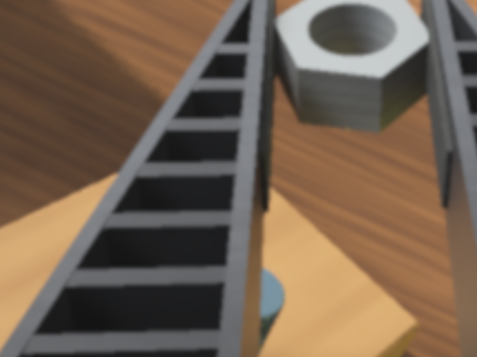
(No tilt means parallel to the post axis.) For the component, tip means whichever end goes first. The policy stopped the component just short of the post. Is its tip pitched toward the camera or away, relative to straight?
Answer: Its tip is pitched away from the camera.
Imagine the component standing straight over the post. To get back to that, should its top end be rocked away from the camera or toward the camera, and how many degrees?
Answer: Away from the camera, 7 degrees.
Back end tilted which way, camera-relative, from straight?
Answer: Toward the camera.
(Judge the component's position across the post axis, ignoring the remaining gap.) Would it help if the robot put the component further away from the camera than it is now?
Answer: Yes
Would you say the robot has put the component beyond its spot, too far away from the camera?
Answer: No
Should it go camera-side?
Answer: No.
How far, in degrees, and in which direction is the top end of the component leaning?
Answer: 19° to the left
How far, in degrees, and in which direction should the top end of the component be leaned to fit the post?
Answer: 19° to the right
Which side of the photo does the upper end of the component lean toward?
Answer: The left.
